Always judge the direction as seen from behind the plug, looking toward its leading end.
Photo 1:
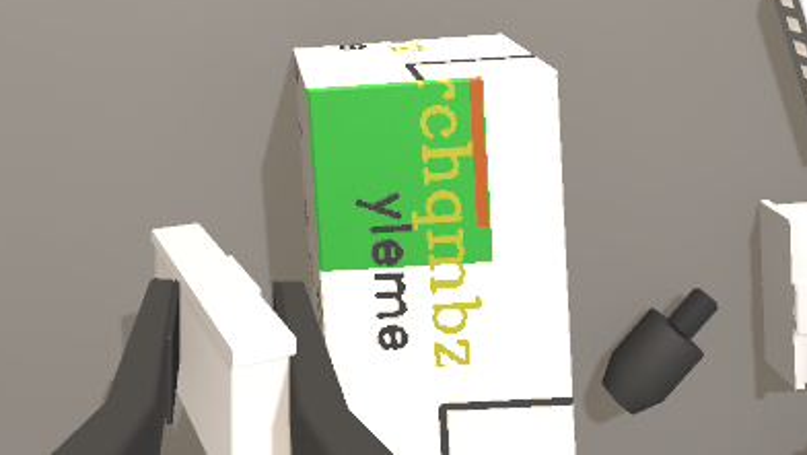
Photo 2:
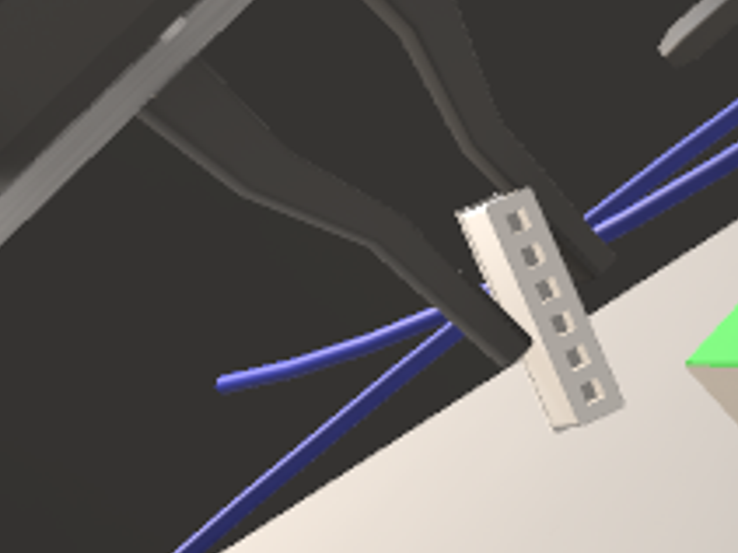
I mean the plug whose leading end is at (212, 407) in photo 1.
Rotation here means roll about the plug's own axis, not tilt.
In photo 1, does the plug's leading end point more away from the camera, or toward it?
Away
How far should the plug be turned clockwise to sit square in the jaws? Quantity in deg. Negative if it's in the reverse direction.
21
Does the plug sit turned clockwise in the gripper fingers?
No
